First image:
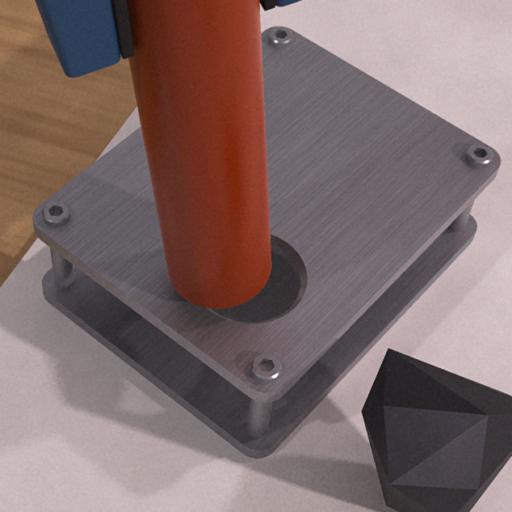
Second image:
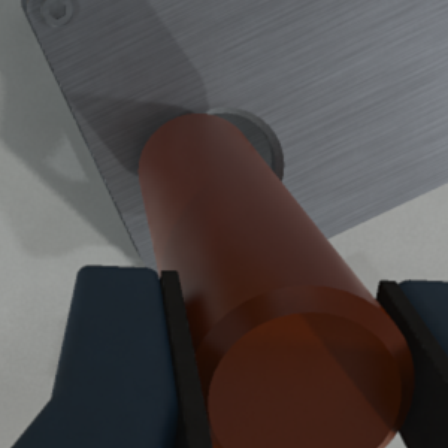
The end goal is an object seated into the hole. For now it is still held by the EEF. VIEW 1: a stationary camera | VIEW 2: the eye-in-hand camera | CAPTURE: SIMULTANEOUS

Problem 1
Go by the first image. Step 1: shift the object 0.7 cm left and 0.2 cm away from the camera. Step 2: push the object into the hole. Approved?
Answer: No. That move goes the wrong way. Tilt the object's rear end 6 deg right and 4 deg away from the camera, pivoting on its tip. Shift the object 0.7 cm right and 0.2 cm away from the camera. Then slide it straight in.
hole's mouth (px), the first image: [248, 275]
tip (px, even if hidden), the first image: [220, 269]
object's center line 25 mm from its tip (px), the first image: [212, 201]
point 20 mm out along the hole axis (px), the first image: [254, 218]
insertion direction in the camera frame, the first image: [-0.04, 0.58, 0.82]
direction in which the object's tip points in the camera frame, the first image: [0.07, 0.53, 0.84]
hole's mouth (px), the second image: [221, 171]
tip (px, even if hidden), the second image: [195, 167]
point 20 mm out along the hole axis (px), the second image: [250, 198]
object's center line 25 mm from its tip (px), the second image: [211, 203]
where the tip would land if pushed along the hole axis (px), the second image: [191, 164]
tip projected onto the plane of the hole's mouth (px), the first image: [219, 278]
